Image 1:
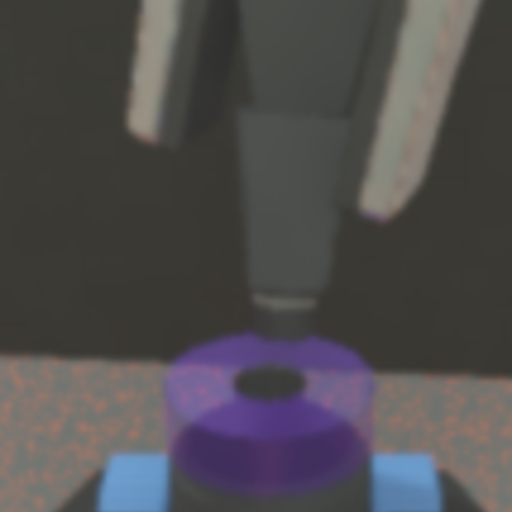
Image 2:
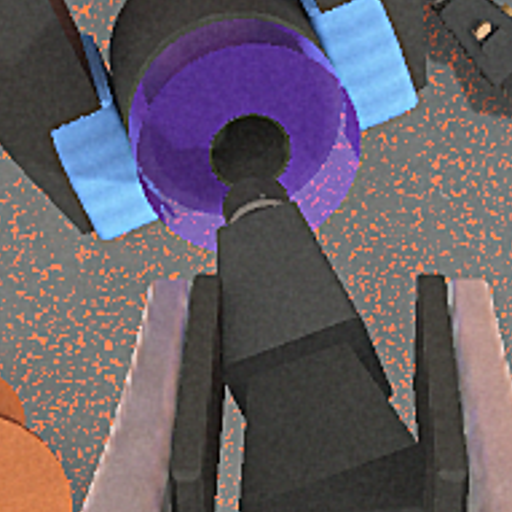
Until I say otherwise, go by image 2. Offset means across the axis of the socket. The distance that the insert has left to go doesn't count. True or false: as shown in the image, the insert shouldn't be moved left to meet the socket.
True
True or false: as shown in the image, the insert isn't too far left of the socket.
False
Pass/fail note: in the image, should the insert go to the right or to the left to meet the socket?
To the right
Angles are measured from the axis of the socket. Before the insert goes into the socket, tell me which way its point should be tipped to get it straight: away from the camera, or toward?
Away
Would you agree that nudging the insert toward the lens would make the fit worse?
No
